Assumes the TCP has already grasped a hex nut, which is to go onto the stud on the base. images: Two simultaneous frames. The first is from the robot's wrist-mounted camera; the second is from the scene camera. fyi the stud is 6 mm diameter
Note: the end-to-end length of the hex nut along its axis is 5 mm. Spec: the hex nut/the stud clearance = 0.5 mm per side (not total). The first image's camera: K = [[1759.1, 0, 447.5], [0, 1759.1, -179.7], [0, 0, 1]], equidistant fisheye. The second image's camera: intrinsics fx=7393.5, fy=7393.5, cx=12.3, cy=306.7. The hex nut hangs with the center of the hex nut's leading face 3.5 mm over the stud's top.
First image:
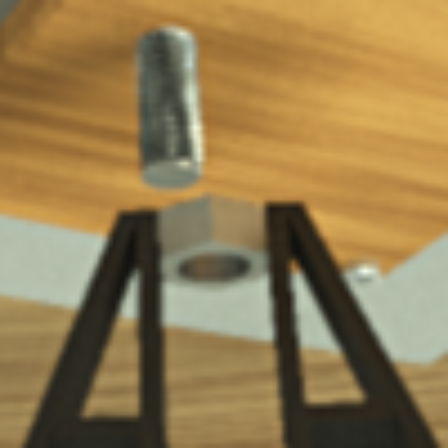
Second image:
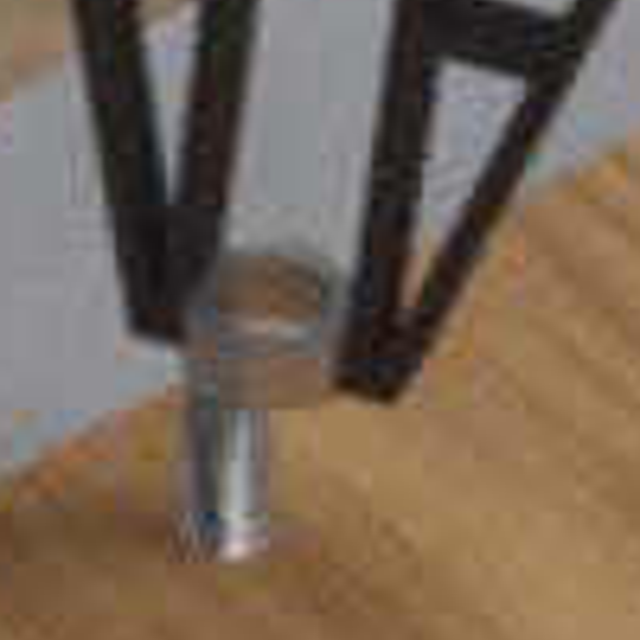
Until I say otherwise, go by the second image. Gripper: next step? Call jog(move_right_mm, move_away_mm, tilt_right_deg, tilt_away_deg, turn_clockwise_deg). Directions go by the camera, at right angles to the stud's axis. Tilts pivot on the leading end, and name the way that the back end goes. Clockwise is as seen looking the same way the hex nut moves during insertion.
jog(-2.7, 2.9, 0, 0, 0)
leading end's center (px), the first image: (211, 218)
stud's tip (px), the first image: (171, 177)
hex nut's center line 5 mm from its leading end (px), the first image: (214, 267)
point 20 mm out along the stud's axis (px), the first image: (181, 378)
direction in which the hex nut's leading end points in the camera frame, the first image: [-0.12, -0.78, 0.62]
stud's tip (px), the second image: (230, 363)
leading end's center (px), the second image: (274, 358)
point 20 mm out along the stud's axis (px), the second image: (239, 124)
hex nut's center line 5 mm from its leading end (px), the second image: (277, 299)
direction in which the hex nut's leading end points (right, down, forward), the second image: [-0.01, 0.72, 0.69]
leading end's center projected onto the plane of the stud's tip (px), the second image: (272, 398)
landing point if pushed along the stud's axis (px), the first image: (209, 185)
